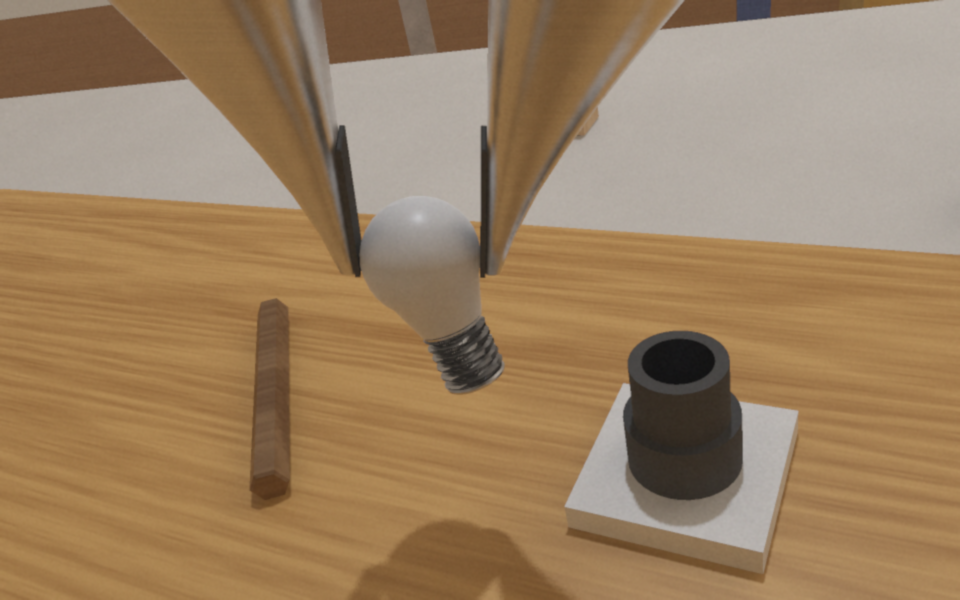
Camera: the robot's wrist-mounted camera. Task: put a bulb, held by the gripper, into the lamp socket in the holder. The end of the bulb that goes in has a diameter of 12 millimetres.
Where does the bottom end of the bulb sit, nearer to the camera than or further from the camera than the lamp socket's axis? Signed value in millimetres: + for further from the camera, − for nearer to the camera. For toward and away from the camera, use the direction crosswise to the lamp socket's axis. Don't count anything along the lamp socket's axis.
-1.7
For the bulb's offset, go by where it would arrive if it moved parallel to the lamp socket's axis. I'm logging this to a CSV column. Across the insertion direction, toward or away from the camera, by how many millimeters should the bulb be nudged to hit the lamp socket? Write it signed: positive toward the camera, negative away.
-1.7
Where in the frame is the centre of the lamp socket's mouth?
(677, 360)
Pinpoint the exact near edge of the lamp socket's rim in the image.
(685, 384)
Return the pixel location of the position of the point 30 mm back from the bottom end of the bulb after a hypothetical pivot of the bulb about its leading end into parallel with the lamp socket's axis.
(443, 239)
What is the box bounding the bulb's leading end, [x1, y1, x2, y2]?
[448, 361, 505, 395]
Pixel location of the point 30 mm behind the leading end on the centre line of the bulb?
(409, 232)
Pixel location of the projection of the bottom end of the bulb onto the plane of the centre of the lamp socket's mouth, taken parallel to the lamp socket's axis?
(480, 395)
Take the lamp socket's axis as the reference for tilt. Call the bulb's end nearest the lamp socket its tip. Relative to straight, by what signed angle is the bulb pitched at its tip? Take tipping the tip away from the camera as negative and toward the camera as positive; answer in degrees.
+14°
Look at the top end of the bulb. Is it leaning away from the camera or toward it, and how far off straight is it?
Away from the camera, 14 degrees
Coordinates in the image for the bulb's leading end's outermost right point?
(505, 367)
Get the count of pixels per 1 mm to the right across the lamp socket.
5.5
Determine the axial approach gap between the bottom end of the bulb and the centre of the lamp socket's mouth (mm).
4.1 mm
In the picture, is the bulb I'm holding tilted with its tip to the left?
No
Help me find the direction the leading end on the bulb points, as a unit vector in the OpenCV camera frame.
[0.39, 0.87, 0.31]
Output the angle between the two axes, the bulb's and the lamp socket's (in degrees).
19°
